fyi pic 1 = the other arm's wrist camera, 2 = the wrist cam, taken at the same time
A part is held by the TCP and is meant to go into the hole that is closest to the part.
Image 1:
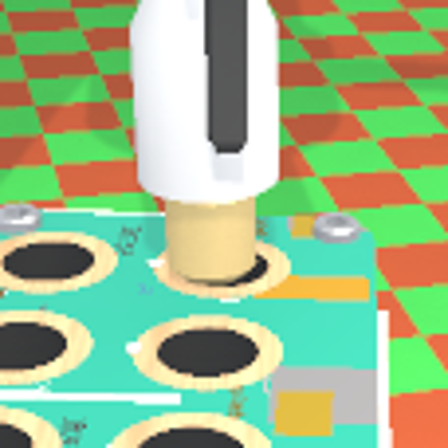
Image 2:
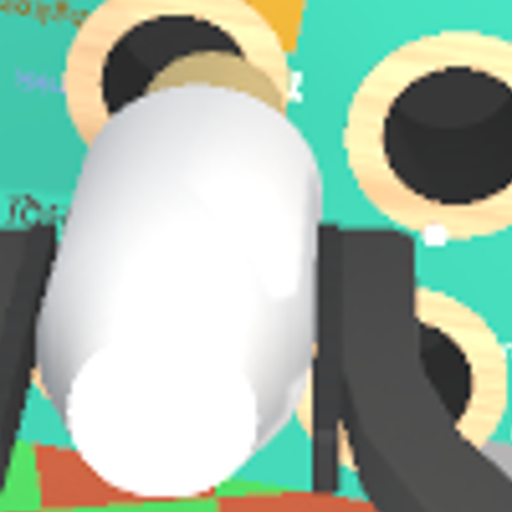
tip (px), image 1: [212, 272]
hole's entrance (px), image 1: [222, 266]
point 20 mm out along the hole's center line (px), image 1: [222, 129]
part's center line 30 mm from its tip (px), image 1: [204, 57]
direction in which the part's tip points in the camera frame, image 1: [0.00, 0.91, 0.41]
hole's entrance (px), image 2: [177, 84]
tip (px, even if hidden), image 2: [215, 108]
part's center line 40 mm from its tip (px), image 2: [164, 404]
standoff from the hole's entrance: 1 mm
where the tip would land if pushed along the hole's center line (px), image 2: [216, 104]
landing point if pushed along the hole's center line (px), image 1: [212, 277]
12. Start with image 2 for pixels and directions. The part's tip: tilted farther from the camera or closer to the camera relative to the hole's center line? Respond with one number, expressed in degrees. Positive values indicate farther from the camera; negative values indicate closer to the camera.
-2
